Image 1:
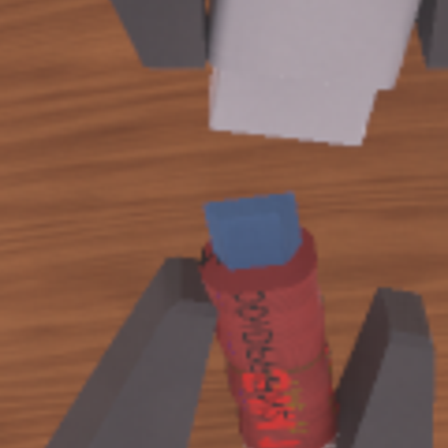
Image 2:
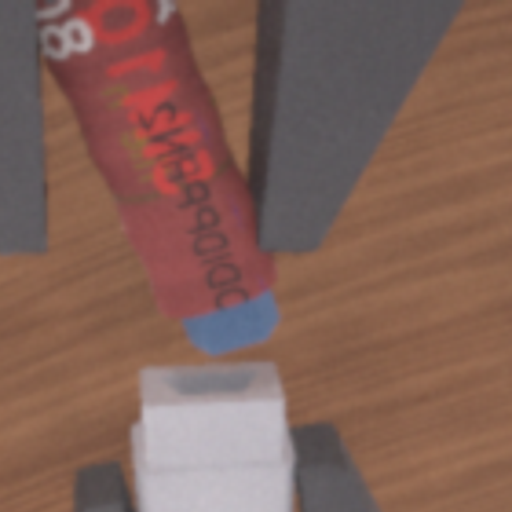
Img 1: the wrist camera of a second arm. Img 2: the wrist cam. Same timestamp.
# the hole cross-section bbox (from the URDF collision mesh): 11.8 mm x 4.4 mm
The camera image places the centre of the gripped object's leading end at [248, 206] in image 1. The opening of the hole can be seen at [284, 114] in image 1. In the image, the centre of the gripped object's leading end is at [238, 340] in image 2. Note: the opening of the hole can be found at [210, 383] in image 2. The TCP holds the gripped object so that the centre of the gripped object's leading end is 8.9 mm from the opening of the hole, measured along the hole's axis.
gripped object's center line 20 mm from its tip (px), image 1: [272, 332]
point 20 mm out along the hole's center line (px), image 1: [254, 249]
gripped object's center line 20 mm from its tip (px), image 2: [174, 180]
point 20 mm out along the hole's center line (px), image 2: [205, 226]
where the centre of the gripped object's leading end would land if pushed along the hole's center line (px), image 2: [238, 408]
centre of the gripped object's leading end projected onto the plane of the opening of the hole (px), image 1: [261, 142]
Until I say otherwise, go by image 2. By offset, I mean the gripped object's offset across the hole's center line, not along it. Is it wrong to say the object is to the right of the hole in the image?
No
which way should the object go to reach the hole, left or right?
left
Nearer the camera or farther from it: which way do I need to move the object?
Farther from it.
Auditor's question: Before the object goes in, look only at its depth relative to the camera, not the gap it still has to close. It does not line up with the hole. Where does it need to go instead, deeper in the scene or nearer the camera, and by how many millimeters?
Deeper in the scene, 5.1 mm
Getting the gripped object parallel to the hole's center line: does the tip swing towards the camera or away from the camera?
towards
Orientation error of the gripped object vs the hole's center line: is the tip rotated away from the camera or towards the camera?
away
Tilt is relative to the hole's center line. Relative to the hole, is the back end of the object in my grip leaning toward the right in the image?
No
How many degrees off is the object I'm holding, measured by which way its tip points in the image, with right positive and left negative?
17°
